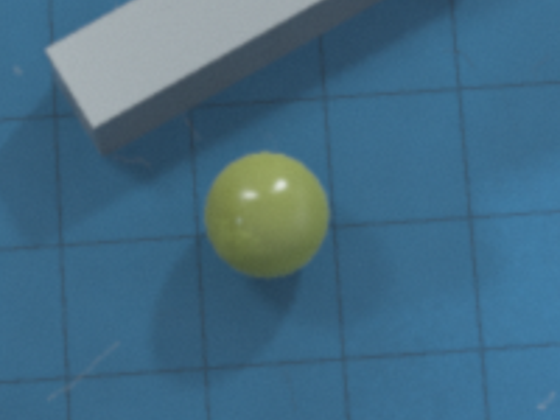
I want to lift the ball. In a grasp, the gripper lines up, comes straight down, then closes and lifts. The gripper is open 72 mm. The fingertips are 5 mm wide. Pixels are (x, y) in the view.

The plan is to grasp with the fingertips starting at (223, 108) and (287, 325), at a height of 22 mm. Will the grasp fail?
No.
